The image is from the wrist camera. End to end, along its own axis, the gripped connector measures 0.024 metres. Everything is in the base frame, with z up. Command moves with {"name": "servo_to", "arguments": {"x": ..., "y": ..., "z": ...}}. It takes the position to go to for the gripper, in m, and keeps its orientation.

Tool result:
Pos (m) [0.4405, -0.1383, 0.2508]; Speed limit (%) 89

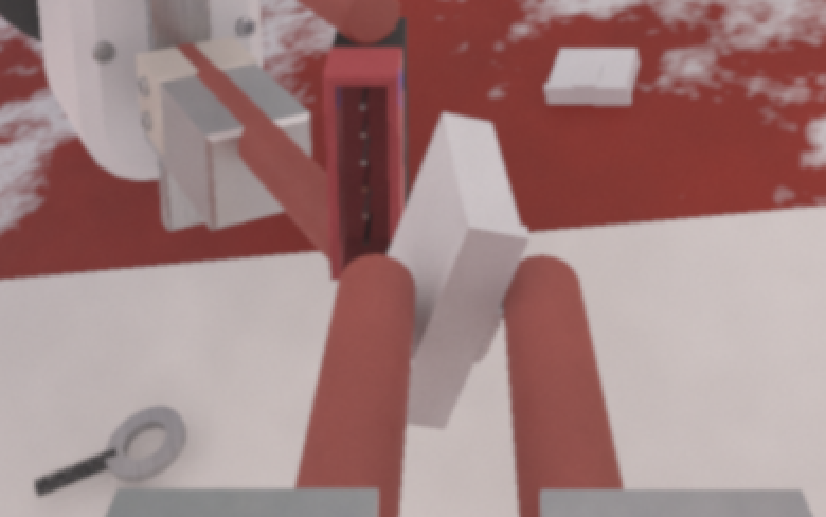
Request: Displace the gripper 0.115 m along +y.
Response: {"name": "servo_to", "arguments": {"x": 0.4405, "y": -0.0233, "z": 0.2508}}
